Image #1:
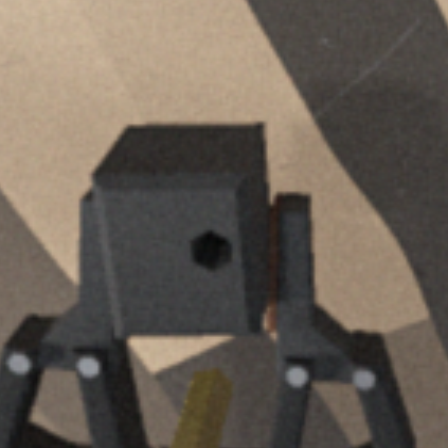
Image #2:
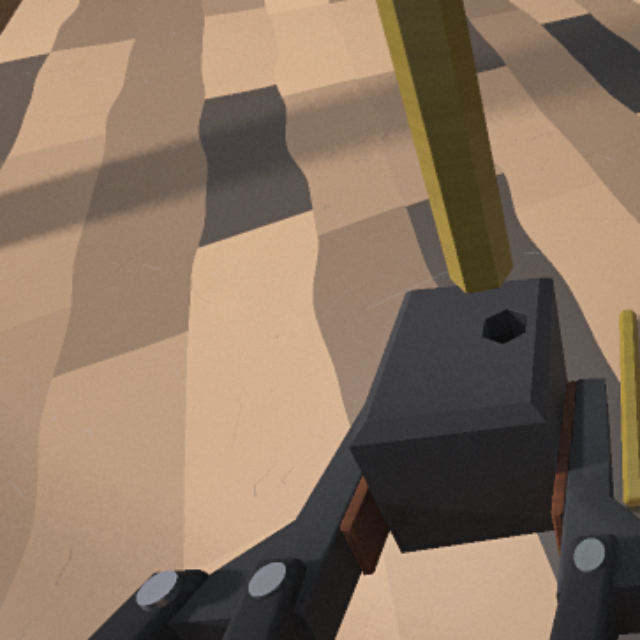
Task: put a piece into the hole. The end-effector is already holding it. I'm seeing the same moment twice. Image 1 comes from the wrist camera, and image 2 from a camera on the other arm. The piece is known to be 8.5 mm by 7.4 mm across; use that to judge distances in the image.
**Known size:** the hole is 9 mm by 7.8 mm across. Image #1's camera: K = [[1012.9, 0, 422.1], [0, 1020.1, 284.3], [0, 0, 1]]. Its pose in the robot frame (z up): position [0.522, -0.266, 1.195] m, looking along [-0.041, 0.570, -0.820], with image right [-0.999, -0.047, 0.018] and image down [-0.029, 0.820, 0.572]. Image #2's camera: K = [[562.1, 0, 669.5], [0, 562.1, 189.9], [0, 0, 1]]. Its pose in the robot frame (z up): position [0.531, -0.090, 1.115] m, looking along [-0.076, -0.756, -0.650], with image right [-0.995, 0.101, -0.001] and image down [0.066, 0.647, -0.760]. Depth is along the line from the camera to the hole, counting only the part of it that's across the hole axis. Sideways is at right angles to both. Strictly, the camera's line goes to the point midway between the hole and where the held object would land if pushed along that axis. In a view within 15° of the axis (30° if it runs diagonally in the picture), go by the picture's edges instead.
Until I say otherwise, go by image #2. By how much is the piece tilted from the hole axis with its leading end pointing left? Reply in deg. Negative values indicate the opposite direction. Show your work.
Leading end at (483, 276)
30 mm back along its center line: (436, 72)
If it were straight, that would be at (436, 72)
The difference has a component of 0.0 px right
At about 9.43 px/mm, that's 0.0 / 9.43 = 0.0 mm
Its back end leans asin(0.0 / 30) = 0° that way
Answer: 0

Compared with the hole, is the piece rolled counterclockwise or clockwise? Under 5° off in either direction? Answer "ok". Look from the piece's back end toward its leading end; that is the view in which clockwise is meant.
clockwise

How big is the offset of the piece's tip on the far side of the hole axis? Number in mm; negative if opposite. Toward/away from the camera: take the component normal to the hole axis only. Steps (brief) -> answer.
Image #2: leading end at (483, 276), hole at (505, 325)
Image #1: leading end at (211, 385), hole at (211, 251)
Let g be the gap along the axis, d the offset away from image #2's camera, and s the offset to the right in image #2
s ≈ -1.7 mm
In image #2 it looks 7.4 mm out along the axis: 0.73 g + 0.68 d + 0.01 s = 7.4
In image #1 it looks 22.7 mm out along the axis: 0.44 g - 0.72 d - 0.54 s = 22.7
Solving: g = 24.4 mm, d = -15.3 mm
Answer: -15.3

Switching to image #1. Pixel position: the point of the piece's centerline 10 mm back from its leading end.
(203, 416)

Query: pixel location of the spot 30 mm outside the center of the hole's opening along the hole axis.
(185, 324)

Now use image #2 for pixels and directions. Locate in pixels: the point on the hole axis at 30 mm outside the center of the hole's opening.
(476, 188)

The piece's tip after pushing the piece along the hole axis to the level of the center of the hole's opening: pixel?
(509, 391)

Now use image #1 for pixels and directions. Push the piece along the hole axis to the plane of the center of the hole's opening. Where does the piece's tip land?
(229, 321)

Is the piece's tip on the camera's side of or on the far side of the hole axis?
far side

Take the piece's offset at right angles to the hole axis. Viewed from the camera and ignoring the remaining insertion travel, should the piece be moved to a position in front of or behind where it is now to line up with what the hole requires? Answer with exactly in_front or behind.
in_front
